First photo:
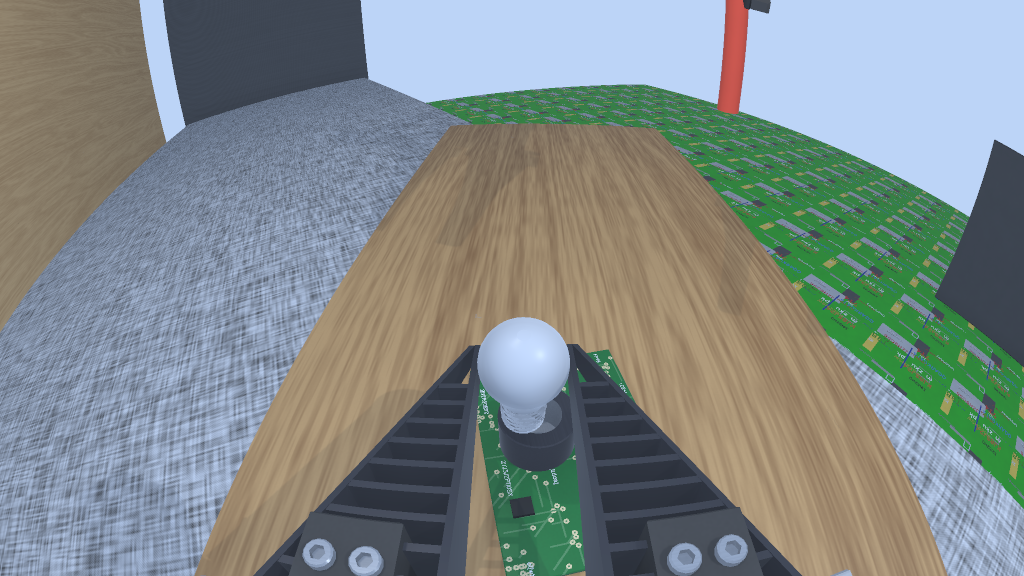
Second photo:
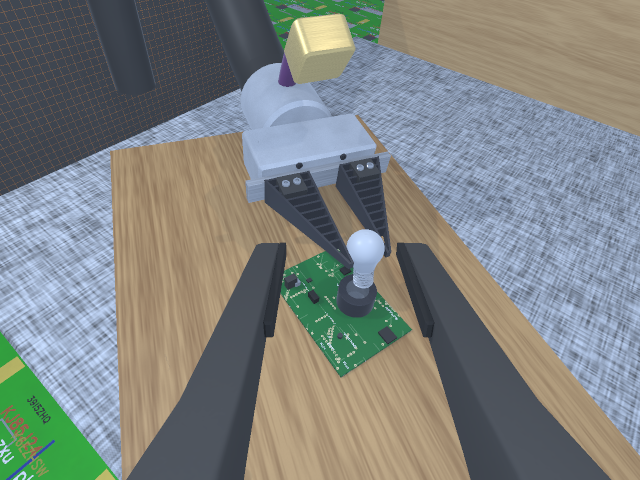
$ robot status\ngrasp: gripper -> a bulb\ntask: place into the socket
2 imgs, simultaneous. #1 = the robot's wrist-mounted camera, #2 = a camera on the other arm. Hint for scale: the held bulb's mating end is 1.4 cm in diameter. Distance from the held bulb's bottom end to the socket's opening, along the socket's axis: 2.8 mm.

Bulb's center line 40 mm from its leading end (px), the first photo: x=523, y=337
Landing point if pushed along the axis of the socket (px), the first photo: x=523, y=420
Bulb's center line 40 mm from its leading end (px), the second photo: x=366, y=234
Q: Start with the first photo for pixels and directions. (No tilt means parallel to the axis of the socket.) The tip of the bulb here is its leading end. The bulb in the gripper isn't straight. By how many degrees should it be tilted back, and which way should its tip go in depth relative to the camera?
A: 10°, tip toward the camera
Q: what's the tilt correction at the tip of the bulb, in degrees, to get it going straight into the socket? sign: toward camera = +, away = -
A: +10°
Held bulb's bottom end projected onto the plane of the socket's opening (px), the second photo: x=362, y=284
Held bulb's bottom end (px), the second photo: x=362, y=281
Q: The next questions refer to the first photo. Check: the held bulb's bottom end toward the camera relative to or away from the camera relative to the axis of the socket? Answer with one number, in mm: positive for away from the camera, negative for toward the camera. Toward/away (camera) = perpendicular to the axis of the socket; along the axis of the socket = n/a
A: -2.6
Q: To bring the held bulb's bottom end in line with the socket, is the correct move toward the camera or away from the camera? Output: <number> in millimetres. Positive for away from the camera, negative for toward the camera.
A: 2.6
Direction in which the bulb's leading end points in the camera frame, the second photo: [0.01, 0.79, 0.61]
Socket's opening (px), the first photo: x=538, y=413
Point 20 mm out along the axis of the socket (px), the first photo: x=539, y=372
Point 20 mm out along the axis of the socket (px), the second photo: x=361, y=270
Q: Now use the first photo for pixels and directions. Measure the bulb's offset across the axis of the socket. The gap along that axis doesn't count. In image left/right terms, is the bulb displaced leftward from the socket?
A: Yes
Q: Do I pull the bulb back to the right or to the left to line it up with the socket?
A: right
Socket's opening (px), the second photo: x=357, y=288
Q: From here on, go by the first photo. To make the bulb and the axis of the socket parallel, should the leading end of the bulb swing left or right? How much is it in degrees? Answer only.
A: Right, 1°
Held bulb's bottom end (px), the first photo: x=523, y=414
